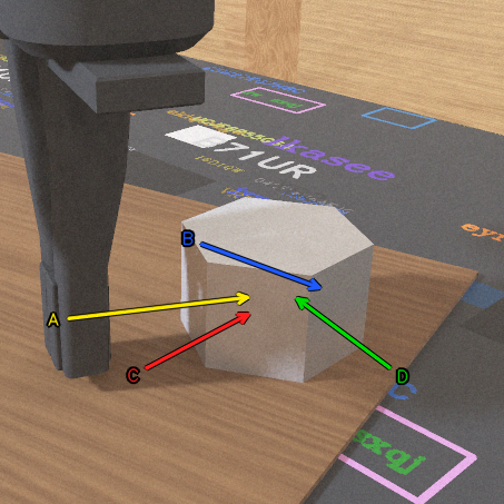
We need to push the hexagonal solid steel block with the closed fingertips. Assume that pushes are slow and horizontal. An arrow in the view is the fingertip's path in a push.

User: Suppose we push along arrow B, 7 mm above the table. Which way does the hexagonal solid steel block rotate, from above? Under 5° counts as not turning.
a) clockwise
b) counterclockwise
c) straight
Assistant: a

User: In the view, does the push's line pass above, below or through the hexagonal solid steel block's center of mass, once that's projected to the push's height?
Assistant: Above it

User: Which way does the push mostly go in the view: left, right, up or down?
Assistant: right

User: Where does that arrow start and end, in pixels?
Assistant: From (201, 244) to (319, 287)
